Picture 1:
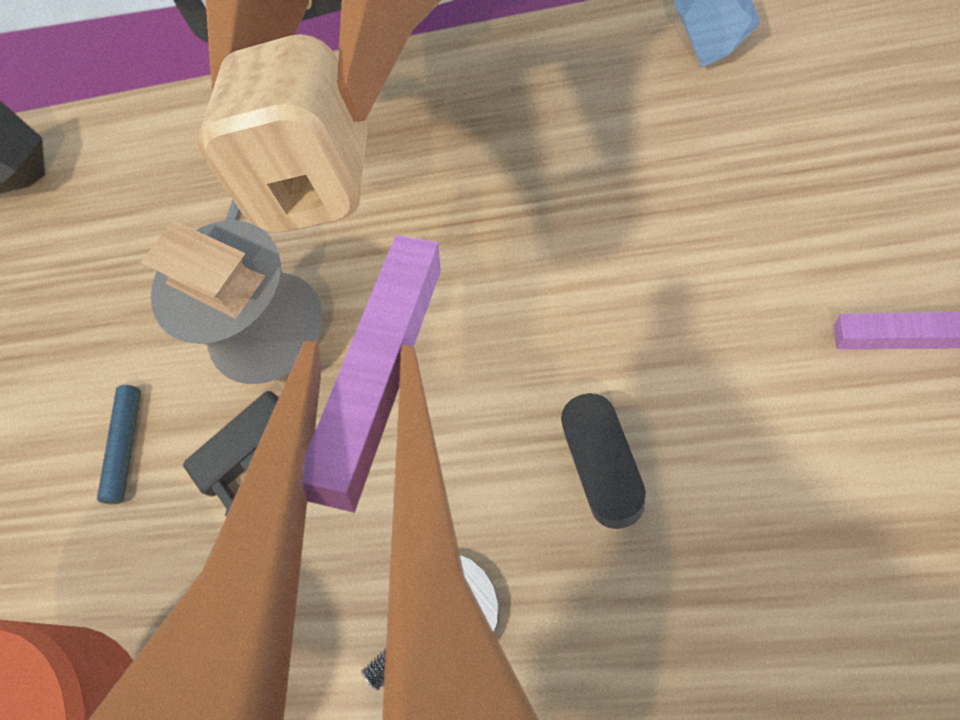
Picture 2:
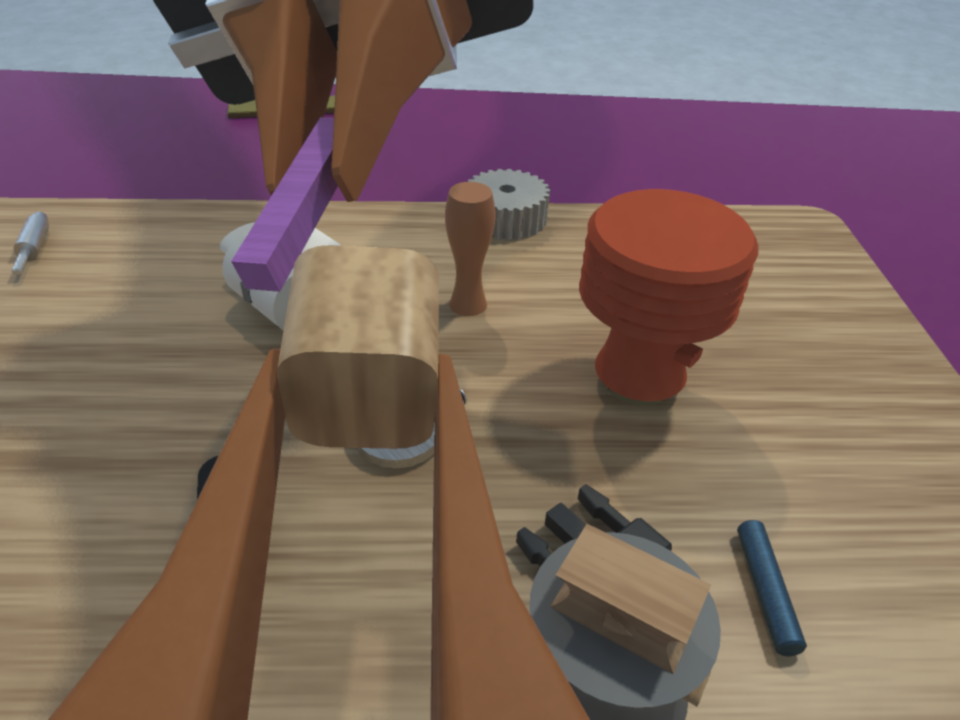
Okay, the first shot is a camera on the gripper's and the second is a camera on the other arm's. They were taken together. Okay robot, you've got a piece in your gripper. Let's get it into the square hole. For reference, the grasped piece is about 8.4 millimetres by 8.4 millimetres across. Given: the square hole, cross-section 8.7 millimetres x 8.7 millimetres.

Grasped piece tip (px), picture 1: (418, 253)
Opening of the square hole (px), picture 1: (295, 195)
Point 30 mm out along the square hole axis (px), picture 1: (275, 308)
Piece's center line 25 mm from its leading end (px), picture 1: (378, 358)
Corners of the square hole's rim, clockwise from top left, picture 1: (266, 183), (306, 174), (324, 206), (286, 214)
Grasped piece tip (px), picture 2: (255, 276)
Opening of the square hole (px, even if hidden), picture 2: (363, 309)
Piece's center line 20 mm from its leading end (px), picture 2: (291, 214)
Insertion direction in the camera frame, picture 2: [0.02, 0.80, -0.59]
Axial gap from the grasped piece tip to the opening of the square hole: 15 mm
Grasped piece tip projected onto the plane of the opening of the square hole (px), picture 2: (244, 331)
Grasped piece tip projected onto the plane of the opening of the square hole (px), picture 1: (420, 200)
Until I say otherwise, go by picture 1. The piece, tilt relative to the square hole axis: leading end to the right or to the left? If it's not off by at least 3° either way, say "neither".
Right
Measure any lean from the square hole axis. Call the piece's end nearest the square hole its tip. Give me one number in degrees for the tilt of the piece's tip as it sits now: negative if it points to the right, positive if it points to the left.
-14°
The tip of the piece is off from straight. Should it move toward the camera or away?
away
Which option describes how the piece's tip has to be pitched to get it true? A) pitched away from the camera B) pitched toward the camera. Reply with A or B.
A
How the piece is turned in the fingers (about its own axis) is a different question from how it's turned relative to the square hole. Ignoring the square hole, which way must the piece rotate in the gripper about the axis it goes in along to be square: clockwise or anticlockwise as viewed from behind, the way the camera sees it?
clockwise
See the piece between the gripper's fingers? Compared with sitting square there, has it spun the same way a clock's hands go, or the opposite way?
It has spun the opposite way to a clock's hands, by 7°.
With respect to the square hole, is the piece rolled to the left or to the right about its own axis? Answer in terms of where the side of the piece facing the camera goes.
Right
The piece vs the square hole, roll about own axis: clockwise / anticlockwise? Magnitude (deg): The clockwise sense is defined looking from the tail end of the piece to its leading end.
14° clockwise
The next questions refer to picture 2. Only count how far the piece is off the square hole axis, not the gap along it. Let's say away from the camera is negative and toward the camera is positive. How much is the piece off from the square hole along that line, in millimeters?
-13 mm
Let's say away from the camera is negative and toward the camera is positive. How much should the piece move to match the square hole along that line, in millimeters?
+13 mm
